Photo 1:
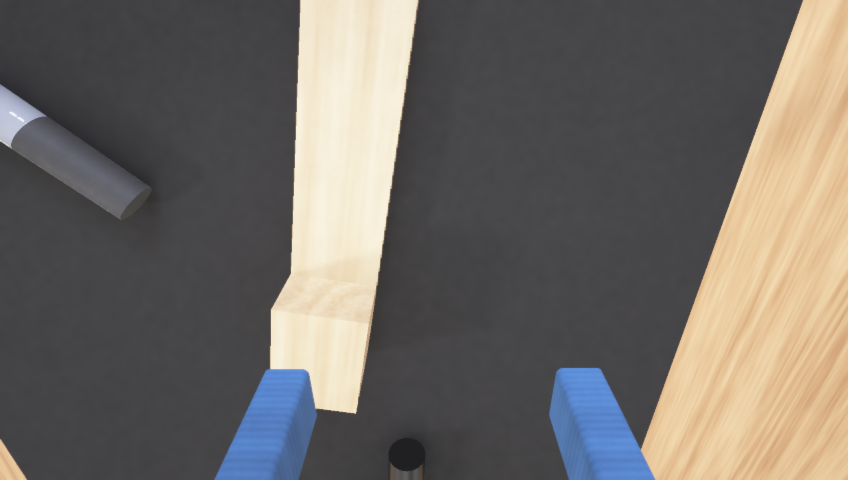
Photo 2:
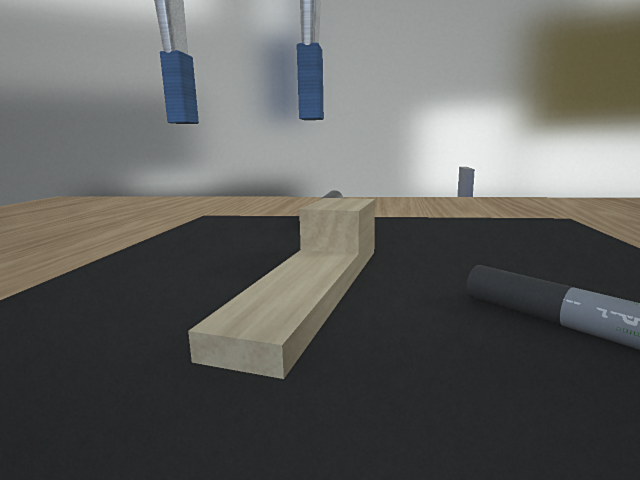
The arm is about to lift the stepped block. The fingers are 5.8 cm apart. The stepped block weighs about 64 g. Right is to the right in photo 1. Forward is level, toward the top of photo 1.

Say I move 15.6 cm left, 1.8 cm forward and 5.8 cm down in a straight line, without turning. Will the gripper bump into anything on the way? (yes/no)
no
